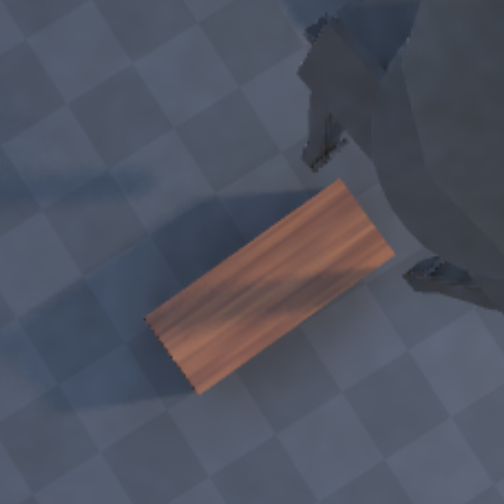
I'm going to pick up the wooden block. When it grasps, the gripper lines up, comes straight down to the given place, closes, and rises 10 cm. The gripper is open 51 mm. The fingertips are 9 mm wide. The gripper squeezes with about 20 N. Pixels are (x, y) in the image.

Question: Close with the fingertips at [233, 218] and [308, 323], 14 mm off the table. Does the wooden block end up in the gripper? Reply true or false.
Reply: true
